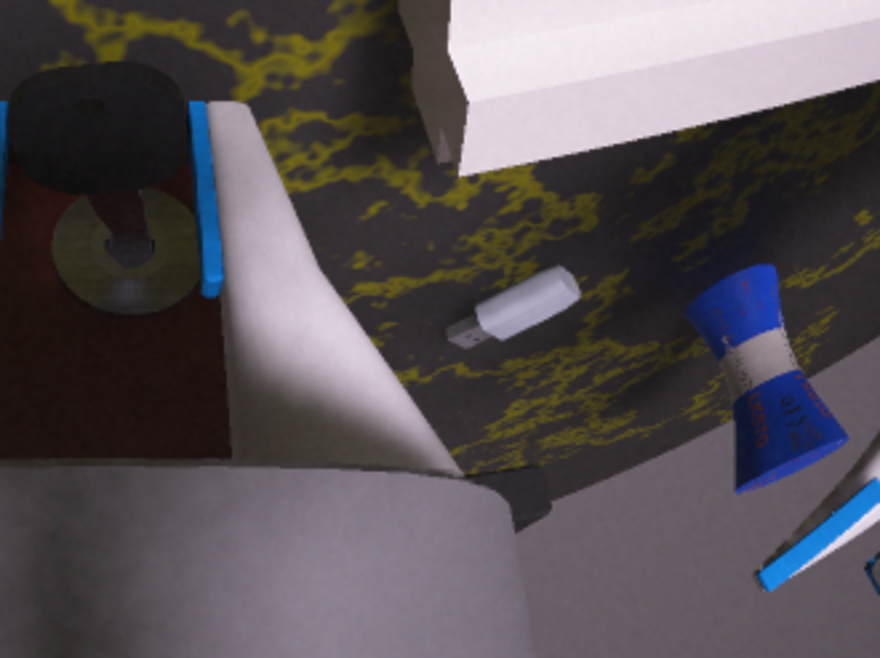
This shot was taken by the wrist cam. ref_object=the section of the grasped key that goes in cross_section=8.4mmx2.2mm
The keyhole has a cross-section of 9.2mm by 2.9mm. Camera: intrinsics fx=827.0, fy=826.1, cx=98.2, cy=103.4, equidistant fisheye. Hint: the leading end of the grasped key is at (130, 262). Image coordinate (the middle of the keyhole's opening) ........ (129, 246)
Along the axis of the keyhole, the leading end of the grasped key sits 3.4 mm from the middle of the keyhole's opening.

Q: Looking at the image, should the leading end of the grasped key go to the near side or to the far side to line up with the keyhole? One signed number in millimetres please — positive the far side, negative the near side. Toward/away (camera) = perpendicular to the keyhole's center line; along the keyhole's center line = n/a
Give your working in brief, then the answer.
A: Tip at (130, 262), keyhole at (129, 246)
Gap along the axis ≈ 3.4 mm
Pushed straight in, it lands at (129, 272)
Its miss has a component of 26.2 px to the near side
Scale that way ≈ 4.62 px/mm
Offset = 26.2 / 4.62 = 5.7 mm
So: 5.7
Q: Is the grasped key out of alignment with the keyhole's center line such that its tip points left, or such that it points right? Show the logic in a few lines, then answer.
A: Tip at (130, 262)
30 mm back along its center line: (105, 160)
If it were straight, that would be at (145, 159)
The difference has a component of 38.7 px left
At about 6.71 px/mm, that's 38.7 / 6.71 = 5.8 mm
Its rear end leans asin(5.8 / 30) = 11° that way, so its tip points right
So: right
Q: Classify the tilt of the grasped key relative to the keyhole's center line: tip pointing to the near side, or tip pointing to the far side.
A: far side
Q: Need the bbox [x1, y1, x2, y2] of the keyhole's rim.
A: [104, 239, 154, 252]
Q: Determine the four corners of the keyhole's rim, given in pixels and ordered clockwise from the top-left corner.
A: (104, 239), (153, 239), (154, 252), (104, 252)
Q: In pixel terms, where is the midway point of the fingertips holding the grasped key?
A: (98, 110)
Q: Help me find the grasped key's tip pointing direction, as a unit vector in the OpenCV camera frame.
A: [0.16, 0.66, 0.73]
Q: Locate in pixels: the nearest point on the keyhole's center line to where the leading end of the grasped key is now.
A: (130, 236)
